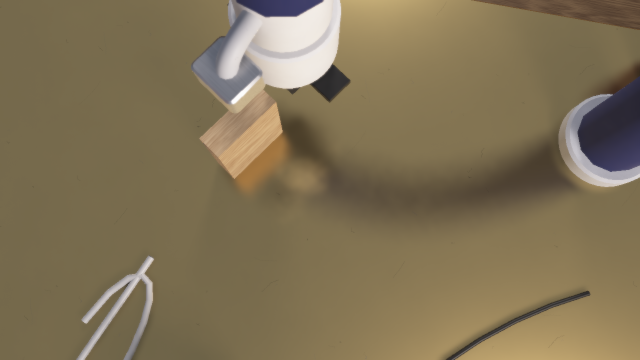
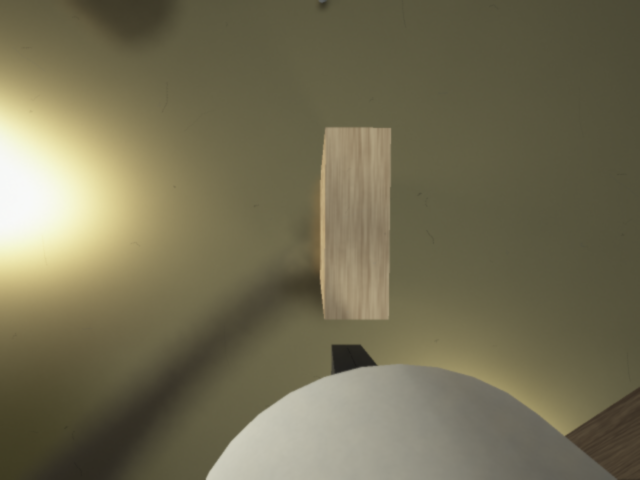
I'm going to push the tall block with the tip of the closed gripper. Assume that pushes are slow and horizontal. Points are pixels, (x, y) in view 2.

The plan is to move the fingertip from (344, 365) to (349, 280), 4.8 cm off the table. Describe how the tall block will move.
It slides along with almost no turn.
